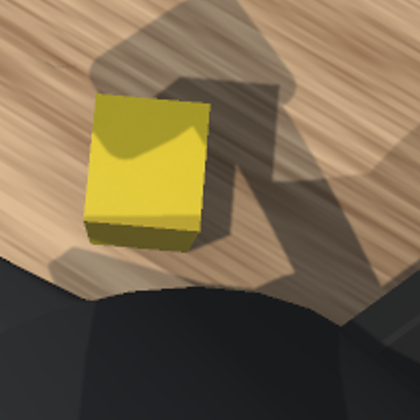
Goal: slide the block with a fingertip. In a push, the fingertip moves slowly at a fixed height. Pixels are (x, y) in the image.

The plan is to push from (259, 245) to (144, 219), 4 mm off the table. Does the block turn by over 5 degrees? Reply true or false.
true

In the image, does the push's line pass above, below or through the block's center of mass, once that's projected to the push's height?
Below it

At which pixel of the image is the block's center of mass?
(145, 179)

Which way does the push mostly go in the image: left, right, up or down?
left
